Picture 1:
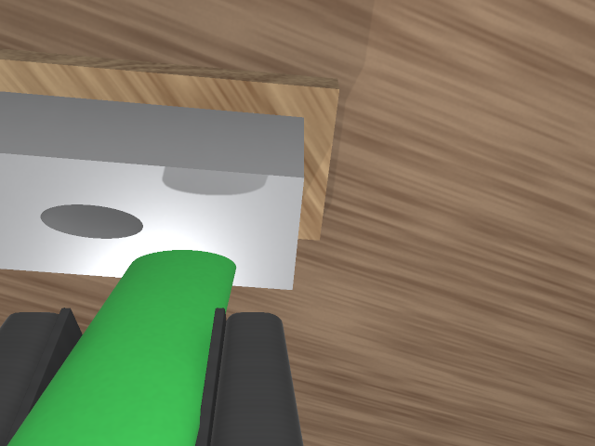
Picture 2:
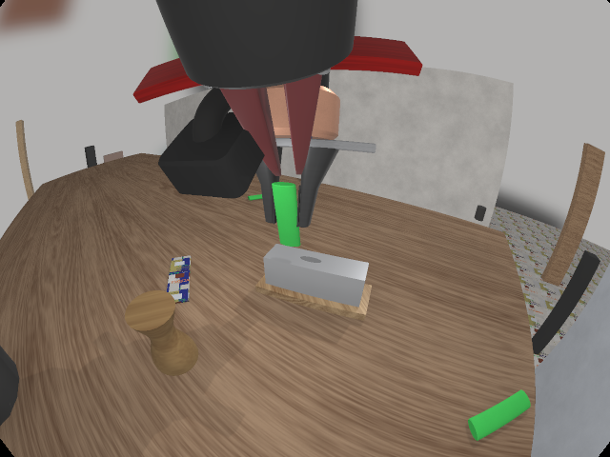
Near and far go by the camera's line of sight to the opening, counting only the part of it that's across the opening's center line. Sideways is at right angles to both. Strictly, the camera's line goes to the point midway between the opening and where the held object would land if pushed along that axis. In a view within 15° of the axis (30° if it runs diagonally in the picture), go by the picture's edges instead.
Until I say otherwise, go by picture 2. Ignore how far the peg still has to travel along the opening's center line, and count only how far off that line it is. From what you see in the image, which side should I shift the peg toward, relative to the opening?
The right
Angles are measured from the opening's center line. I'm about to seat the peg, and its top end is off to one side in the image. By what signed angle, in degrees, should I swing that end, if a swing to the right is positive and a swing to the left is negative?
4°
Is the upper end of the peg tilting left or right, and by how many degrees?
Left, 4 degrees
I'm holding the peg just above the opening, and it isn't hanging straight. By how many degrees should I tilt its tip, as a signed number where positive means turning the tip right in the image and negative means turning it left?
-4°
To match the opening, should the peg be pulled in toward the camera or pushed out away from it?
Pulled in
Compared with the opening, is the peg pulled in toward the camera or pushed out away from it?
Pushed out
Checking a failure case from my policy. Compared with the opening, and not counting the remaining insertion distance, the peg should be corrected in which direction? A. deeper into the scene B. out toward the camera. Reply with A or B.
B
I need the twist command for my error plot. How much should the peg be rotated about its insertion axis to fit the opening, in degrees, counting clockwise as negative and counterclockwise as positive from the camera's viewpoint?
-5°
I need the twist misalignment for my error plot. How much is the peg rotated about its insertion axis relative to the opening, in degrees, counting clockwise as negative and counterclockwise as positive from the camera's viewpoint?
5°
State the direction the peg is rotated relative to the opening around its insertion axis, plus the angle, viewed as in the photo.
counterclockwise, 5°
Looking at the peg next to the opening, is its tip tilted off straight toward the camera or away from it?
Its tip is tilted off away from the camera.
